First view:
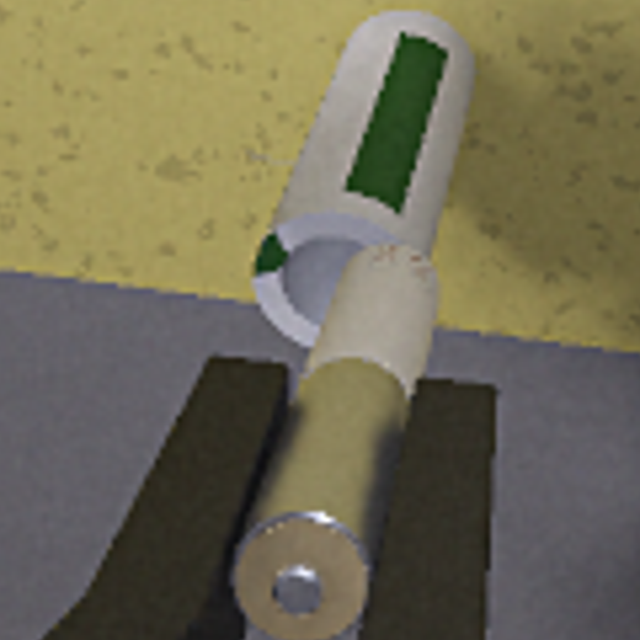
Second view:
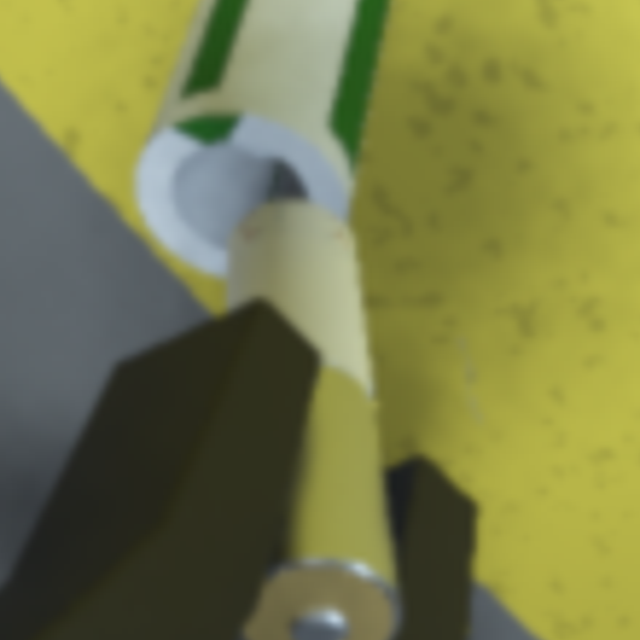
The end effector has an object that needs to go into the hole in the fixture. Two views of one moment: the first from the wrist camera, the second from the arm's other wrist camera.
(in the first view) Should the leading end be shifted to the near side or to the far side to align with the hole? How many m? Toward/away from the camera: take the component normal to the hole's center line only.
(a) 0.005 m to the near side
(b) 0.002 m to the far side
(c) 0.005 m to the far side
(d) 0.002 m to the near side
b
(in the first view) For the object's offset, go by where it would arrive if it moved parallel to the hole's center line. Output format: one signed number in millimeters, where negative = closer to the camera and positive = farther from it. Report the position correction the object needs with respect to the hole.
2
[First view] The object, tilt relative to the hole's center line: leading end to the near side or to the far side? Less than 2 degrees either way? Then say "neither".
far side
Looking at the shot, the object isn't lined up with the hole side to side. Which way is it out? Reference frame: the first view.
Right
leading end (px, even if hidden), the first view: (389, 290)
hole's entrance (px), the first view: (336, 284)
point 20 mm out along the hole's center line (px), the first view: (286, 430)
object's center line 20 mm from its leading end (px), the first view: (356, 399)
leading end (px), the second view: (290, 250)
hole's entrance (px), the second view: (240, 199)
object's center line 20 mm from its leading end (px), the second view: (300, 397)
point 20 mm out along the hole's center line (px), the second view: (195, 361)
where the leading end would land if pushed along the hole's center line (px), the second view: (292, 242)
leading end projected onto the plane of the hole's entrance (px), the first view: (392, 283)
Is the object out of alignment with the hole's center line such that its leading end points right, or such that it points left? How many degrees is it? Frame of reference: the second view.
left, 9 degrees
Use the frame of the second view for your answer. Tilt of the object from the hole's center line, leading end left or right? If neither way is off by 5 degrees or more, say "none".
left
